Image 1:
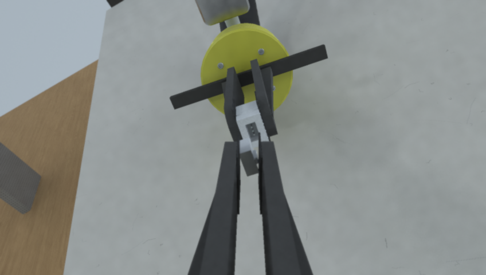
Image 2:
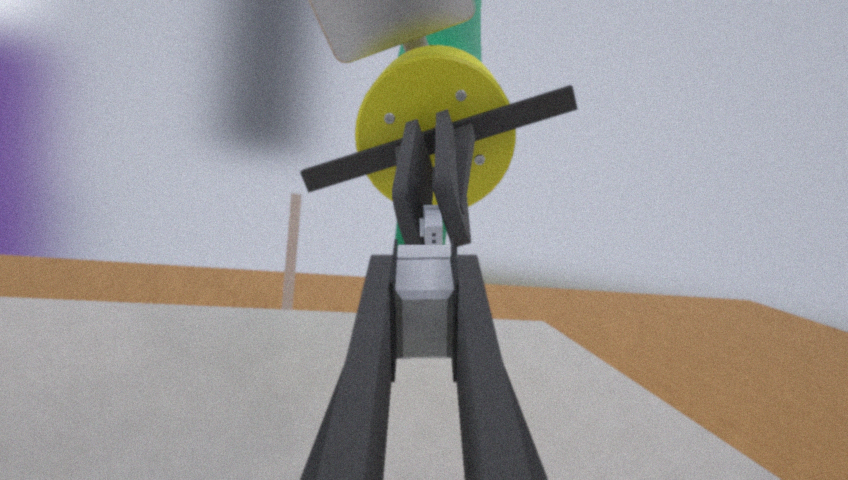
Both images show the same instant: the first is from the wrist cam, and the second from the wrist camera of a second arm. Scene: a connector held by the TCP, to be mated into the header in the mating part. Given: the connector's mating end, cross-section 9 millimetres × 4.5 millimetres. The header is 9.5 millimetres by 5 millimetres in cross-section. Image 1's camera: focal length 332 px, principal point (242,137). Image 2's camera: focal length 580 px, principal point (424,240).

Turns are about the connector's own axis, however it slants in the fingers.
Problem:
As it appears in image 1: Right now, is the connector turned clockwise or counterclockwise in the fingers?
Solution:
Counterclockwise
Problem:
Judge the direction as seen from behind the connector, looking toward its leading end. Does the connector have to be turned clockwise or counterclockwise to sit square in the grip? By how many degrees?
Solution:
Clockwise, 18°
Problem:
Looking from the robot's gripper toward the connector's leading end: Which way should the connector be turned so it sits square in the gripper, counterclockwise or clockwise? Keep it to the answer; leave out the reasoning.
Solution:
Clockwise
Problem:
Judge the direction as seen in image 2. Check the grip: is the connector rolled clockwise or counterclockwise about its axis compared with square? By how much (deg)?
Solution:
Clockwise, 18°
